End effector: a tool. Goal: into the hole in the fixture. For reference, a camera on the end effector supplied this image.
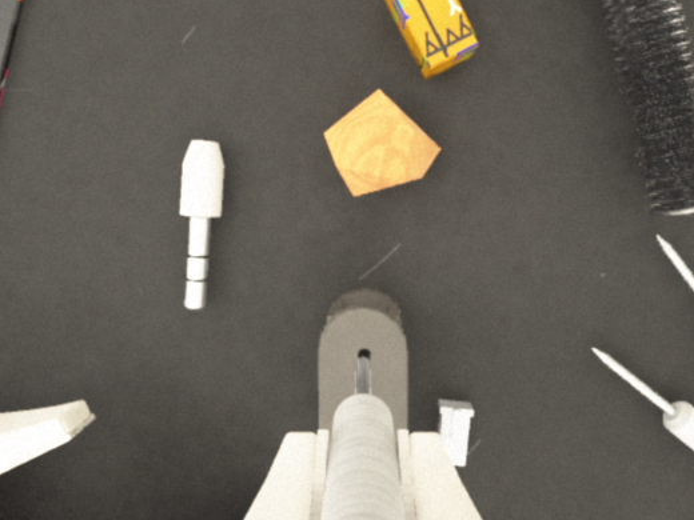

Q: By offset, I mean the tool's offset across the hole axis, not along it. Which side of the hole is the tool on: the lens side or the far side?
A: the lens side
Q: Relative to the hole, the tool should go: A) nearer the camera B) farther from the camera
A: B
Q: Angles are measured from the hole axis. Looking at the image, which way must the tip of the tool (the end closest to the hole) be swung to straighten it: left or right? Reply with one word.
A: right
